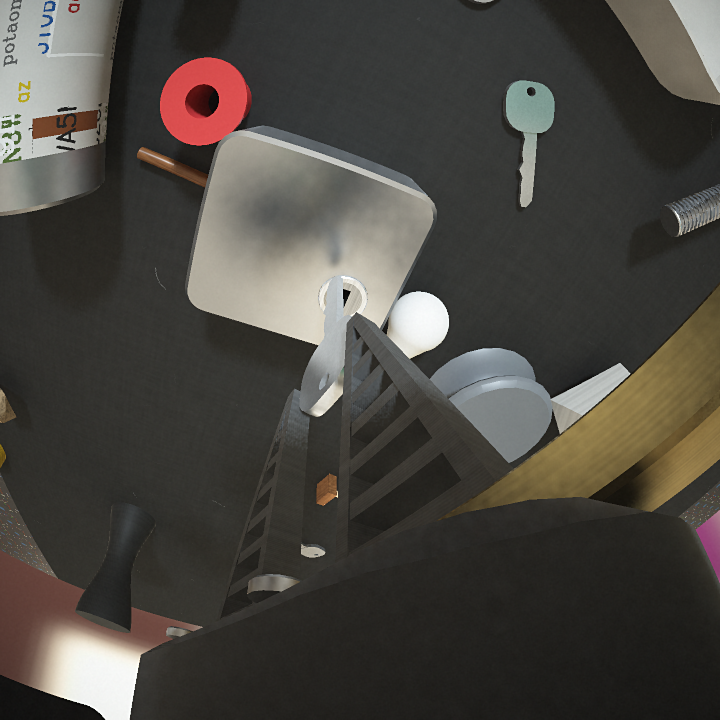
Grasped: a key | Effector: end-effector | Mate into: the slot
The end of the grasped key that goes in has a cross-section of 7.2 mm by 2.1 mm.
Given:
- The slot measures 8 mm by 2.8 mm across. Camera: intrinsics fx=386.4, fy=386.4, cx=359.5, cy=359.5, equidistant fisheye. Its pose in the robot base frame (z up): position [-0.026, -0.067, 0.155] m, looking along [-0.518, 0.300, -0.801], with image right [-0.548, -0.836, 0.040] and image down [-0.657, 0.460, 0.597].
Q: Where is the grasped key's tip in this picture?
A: (333,281)

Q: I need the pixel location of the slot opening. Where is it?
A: (342,299)

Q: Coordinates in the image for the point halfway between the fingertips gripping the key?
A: (327,362)

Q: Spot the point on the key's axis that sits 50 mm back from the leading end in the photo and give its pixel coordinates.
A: (330,383)

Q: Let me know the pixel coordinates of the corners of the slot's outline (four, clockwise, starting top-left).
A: (343,288), (351,291), (342,310), (335,308)

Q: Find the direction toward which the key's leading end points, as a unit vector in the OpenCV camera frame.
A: [-0.04, -0.60, 0.80]

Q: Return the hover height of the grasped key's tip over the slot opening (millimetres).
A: 5.5 mm

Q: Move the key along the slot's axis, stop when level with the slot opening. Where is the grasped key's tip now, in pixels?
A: (334,274)

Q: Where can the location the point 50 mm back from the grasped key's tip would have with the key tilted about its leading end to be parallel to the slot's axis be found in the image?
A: (330,383)

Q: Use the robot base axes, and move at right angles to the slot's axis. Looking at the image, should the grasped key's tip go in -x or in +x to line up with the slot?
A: -x

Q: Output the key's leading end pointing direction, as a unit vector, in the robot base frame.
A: [0.00, 0.00, -1.00]

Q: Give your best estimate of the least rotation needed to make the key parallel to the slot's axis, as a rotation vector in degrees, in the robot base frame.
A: [0, 0, 0]

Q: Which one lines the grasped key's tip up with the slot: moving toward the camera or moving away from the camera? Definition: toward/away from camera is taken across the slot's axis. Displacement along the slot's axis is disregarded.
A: Away

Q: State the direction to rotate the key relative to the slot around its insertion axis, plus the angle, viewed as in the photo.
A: counterclockwise, 14°

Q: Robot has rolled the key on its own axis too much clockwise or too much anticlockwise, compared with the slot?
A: clockwise

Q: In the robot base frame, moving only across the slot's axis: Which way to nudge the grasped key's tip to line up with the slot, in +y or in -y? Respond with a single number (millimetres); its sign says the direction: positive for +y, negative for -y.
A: 3.0

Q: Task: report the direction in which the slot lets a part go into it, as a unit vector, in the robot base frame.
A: [0.00, 0.00, -1.00]
